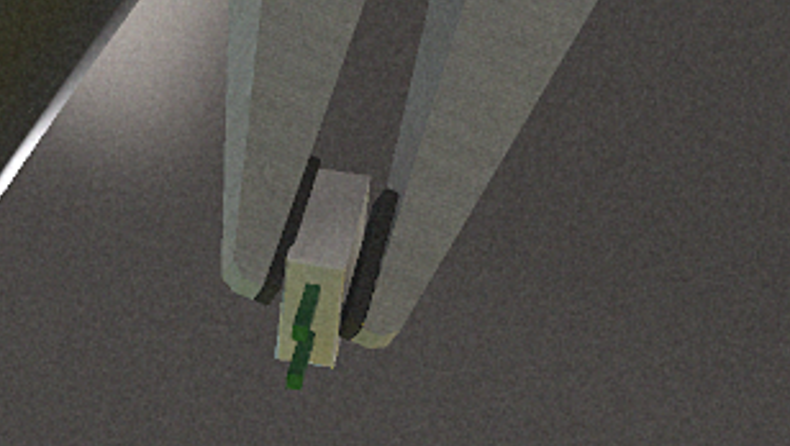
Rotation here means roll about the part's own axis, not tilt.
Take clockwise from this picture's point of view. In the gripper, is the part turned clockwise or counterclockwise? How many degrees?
counterclockwise, 18 degrees
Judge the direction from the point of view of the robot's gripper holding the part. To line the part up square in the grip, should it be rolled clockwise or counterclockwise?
counterclockwise
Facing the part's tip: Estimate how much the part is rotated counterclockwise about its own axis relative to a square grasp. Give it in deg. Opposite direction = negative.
18
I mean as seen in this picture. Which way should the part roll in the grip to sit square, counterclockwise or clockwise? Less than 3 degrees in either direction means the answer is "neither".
clockwise
